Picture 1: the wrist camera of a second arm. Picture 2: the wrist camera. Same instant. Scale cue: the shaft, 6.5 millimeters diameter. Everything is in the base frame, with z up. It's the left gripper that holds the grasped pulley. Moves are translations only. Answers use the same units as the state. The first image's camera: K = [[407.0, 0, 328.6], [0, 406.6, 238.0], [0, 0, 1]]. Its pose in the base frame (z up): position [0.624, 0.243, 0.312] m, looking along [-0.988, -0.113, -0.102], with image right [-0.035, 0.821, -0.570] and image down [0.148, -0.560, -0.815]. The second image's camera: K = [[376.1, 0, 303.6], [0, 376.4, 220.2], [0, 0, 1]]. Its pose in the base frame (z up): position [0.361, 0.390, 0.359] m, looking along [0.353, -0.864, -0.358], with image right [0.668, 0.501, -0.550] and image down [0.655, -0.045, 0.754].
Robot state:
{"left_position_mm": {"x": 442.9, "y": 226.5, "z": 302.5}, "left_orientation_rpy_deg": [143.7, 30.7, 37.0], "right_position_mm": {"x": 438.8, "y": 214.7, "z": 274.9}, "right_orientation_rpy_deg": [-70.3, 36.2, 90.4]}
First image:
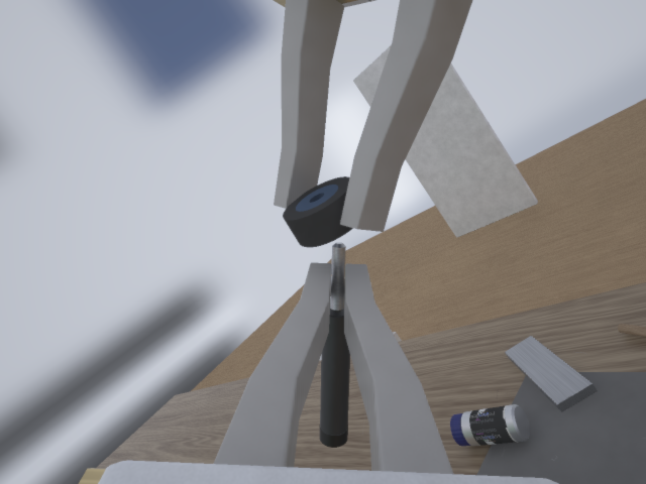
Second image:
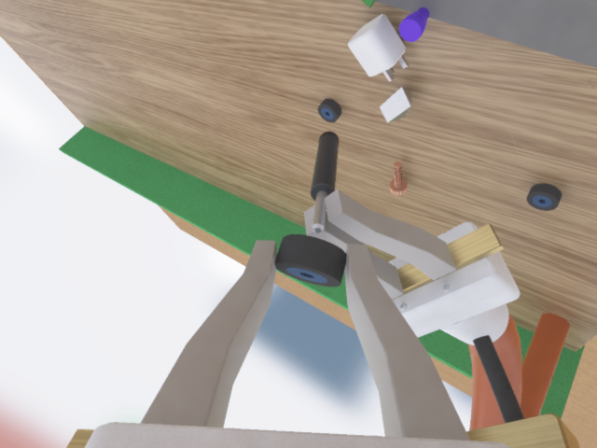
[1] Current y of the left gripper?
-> 226.5 mm
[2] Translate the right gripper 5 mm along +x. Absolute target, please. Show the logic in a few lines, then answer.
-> Now at {"x": 438.8, "y": 214.7, "z": 274.9}
Move by {"x": 5.0, "y": 0.0, "z": 0.0}
x: 438.8 + 5.0 = 443.8
y: 214.7 + 0.0 = 214.7
z: 274.9 + 0.0 = 274.9
=> {"x": 443.8, "y": 214.7, "z": 274.9}
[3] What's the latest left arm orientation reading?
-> [143.7, 30.7, 37.0]
